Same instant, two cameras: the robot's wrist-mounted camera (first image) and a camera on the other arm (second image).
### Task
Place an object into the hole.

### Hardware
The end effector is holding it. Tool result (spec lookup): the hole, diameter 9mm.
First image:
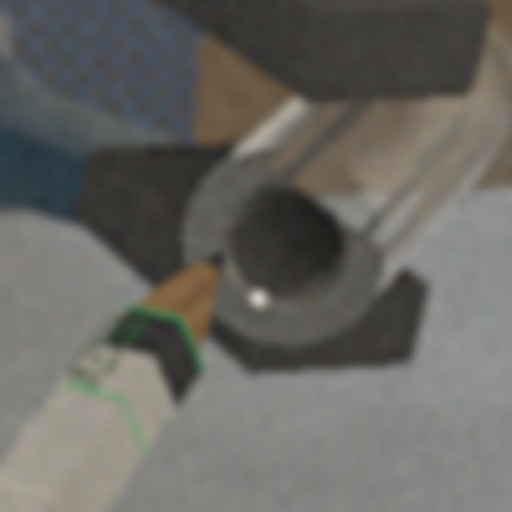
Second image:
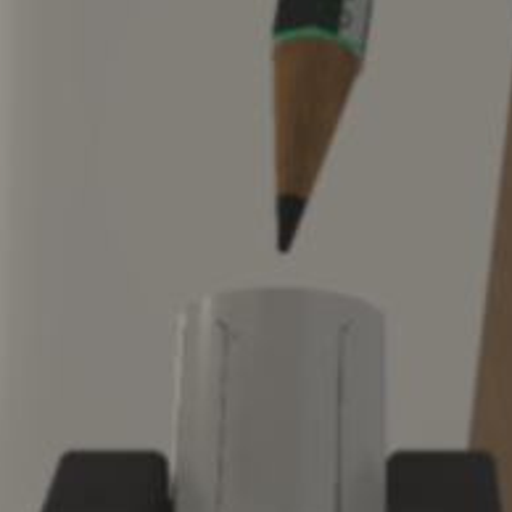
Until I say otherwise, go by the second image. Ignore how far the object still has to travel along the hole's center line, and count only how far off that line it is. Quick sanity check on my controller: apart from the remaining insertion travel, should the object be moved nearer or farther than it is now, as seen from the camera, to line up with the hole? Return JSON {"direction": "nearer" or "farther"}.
{"direction": "farther"}
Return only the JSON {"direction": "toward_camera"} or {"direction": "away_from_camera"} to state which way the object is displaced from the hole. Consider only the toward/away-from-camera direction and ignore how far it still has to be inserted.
{"direction": "toward_camera"}
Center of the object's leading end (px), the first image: [221, 254]
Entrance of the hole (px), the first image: [282, 247]
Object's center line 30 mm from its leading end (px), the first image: [86, 439]
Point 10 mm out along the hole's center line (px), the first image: [243, 287]
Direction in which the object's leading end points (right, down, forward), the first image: [0.47, -0.51, 0.72]
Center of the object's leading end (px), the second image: [283, 250]
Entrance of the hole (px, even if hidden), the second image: [283, 321]
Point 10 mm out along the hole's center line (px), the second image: [287, 201]
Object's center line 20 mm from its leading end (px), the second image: [322, 25]
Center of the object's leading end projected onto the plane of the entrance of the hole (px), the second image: [281, 307]
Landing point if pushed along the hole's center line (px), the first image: [239, 237]
